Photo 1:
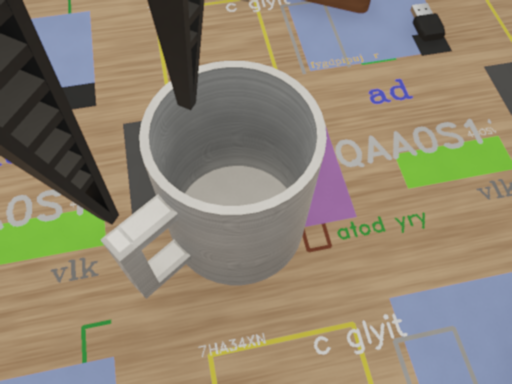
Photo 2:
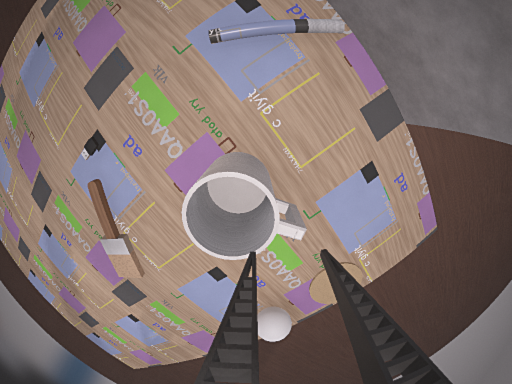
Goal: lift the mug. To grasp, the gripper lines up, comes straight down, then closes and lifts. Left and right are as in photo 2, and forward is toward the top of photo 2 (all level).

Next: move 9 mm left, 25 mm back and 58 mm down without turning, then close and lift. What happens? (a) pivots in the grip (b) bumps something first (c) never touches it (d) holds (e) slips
b
